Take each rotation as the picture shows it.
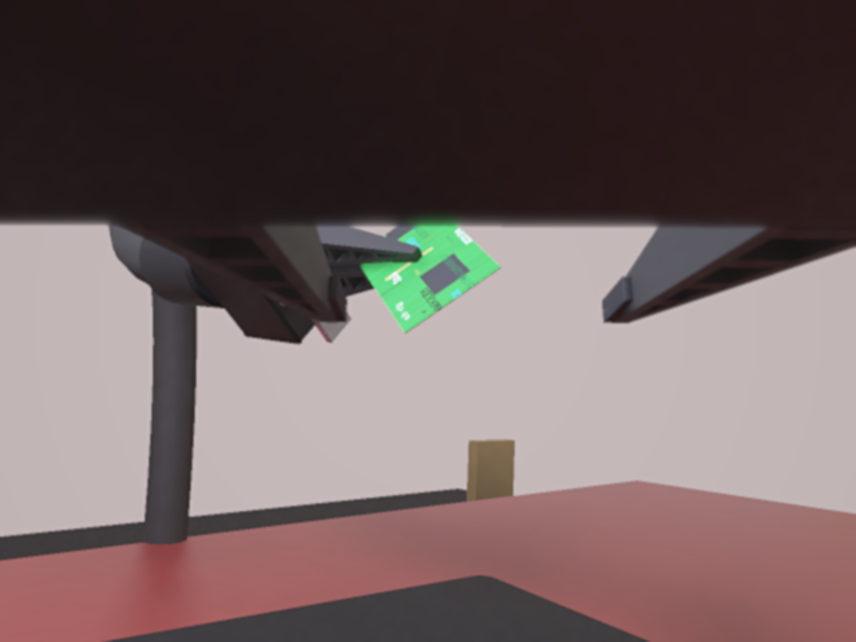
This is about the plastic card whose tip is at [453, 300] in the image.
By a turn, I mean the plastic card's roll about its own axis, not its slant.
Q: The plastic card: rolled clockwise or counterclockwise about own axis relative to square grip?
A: counterclockwise
